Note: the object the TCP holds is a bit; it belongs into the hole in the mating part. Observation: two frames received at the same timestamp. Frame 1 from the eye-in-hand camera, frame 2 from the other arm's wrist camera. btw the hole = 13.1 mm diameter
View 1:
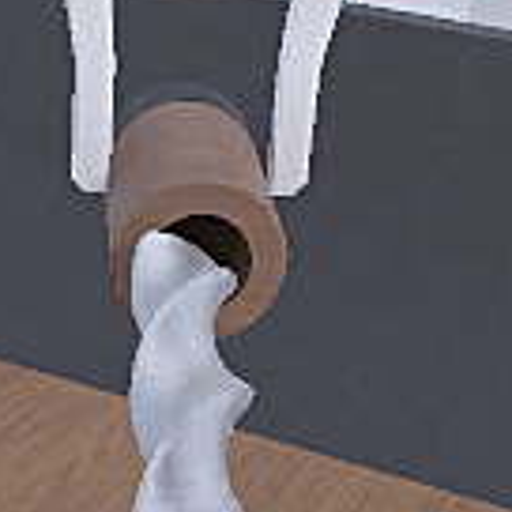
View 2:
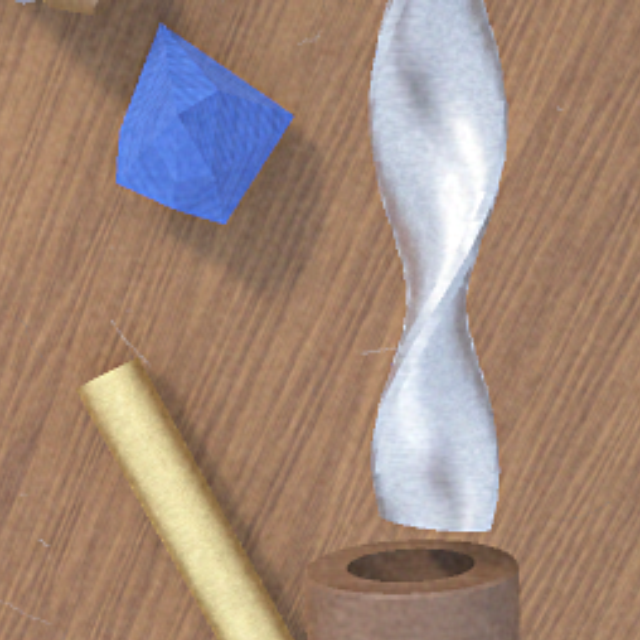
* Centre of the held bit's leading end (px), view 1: (182, 265)
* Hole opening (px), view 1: (199, 263)
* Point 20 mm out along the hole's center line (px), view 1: (212, 326)
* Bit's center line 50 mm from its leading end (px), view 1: (195, 447)
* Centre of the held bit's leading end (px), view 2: (434, 521)
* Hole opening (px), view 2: (411, 564)
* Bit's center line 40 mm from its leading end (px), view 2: (438, 87)
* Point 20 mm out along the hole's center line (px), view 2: (402, 365)
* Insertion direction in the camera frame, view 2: [0.04, 0.96, 0.29]
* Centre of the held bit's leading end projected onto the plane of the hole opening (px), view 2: (436, 567)
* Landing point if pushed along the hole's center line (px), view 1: (180, 251)

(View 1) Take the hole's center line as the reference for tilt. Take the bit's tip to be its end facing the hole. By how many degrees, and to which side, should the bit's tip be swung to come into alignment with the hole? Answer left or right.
2 degrees, left

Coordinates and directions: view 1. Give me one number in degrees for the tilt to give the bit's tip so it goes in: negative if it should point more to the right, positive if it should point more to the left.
+2°

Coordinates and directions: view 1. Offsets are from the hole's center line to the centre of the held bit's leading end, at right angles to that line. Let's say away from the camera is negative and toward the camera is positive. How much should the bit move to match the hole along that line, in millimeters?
-2 mm

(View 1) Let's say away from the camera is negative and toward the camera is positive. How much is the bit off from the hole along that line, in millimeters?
+2 mm

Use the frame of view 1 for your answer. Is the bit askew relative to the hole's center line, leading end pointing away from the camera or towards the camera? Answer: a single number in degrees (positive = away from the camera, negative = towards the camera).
+1

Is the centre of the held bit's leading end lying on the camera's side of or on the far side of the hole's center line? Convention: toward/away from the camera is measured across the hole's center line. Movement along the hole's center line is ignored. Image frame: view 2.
Camera's side
